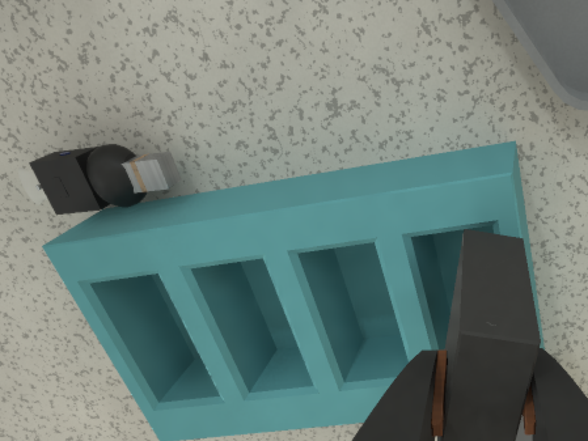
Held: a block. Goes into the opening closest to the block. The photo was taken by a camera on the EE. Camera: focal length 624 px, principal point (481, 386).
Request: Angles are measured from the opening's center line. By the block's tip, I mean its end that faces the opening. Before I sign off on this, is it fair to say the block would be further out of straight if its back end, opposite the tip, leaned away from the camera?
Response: No
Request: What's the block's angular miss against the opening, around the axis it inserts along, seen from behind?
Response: 20 degrees clockwise
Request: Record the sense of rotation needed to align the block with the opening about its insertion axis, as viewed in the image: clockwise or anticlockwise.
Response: anticlockwise
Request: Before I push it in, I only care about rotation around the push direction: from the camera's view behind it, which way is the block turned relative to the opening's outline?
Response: Clockwise
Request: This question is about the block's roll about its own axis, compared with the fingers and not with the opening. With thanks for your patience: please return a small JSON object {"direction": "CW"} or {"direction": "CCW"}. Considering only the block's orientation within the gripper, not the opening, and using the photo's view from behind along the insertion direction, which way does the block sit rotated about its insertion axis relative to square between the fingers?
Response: {"direction": "CW"}
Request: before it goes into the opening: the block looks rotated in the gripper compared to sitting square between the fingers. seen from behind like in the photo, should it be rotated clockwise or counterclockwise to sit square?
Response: counterclockwise
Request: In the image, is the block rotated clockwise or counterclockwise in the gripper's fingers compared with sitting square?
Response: clockwise
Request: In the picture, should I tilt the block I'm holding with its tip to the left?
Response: No
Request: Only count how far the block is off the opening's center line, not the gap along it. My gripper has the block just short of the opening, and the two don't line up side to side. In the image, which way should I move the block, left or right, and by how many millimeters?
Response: Left, 4.2 mm
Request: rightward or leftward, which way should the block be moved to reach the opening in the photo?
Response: leftward
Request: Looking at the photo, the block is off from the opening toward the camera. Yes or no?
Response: Yes
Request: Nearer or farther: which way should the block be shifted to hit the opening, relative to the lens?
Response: Farther
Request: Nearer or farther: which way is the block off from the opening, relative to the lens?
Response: Nearer
